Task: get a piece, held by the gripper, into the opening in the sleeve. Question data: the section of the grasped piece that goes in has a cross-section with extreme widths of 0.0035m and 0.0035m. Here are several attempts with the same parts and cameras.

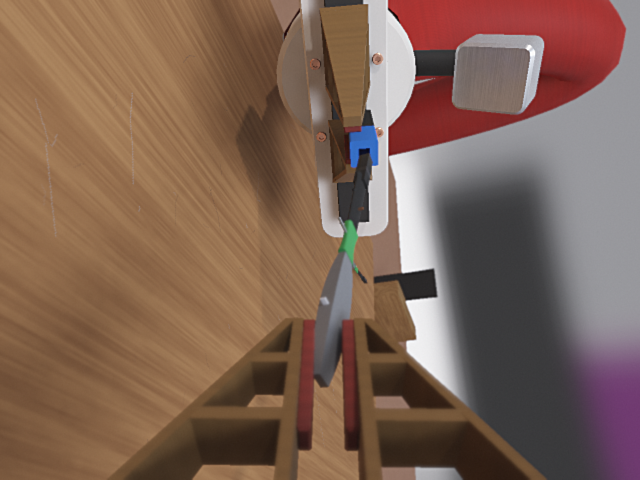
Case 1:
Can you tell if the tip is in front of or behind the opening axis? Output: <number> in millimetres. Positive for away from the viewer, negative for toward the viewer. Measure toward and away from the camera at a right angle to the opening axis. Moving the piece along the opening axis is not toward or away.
-3.2
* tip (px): (366, 158)
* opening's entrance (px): (364, 153)

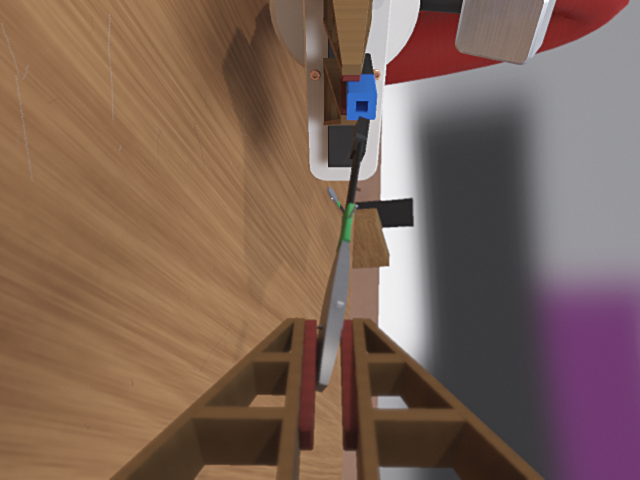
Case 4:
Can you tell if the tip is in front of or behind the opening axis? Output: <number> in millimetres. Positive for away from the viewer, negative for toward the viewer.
-2.7
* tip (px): (362, 122)
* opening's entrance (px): (361, 106)

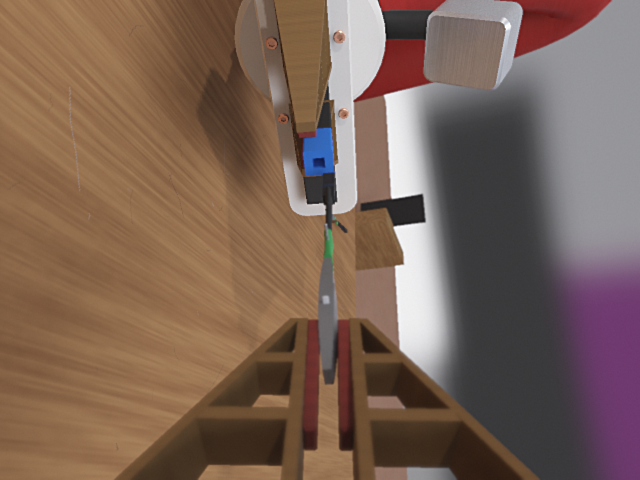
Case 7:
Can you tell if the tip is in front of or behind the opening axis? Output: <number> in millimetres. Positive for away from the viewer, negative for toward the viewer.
4.7
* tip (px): (328, 177)
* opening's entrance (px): (318, 163)
